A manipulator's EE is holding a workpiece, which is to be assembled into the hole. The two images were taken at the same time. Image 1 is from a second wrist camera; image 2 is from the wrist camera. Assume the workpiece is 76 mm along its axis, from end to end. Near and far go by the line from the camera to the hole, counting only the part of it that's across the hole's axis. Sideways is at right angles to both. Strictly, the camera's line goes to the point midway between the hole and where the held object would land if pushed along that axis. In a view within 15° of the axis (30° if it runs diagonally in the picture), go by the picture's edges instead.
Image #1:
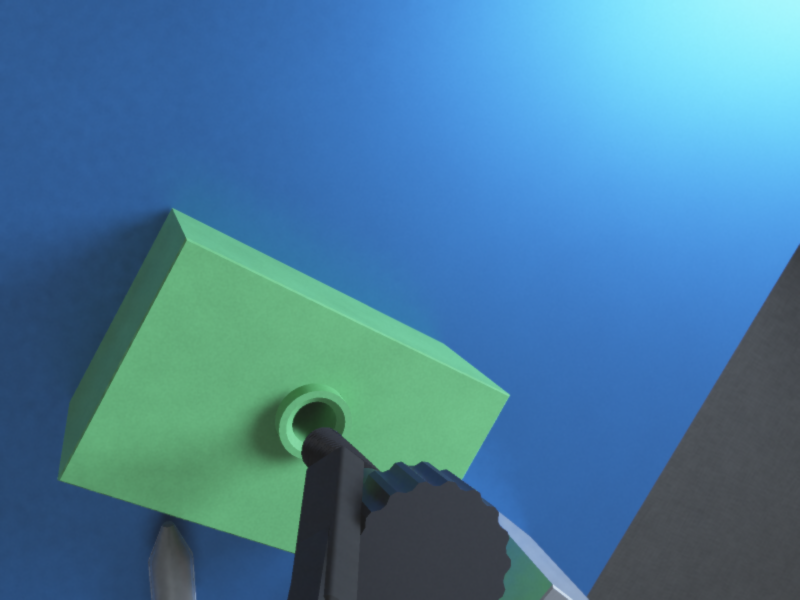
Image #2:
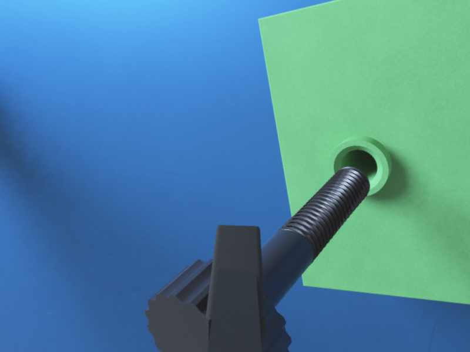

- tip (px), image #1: [323, 449]
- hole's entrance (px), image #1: [316, 425]
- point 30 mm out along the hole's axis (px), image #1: [347, 477]
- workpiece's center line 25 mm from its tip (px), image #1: [348, 477]
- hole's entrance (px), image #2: [357, 168]
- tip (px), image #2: [352, 182]
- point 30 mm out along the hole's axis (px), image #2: [330, 202]
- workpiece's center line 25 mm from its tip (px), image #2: [316, 222]
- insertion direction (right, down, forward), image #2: [0.48, -0.33, 0.81]
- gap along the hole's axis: 12 mm
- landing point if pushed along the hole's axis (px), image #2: [362, 170]
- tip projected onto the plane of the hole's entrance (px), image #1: [311, 429]
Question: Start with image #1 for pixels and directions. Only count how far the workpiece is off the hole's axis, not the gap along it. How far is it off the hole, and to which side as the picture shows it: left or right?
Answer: 2 mm to the left
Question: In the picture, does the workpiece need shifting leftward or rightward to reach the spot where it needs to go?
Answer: It needs shifting rightward.
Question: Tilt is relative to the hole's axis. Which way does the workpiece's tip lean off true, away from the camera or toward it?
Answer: Away
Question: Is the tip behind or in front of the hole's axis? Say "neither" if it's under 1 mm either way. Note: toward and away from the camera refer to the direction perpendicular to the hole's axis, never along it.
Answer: neither
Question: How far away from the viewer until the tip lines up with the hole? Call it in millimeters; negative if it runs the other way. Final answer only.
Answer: 0
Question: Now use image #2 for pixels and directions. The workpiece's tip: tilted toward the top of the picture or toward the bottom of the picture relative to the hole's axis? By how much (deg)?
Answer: up, 8.5°
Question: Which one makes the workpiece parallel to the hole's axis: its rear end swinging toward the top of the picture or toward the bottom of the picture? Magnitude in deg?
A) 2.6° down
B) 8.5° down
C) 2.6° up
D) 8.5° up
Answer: D
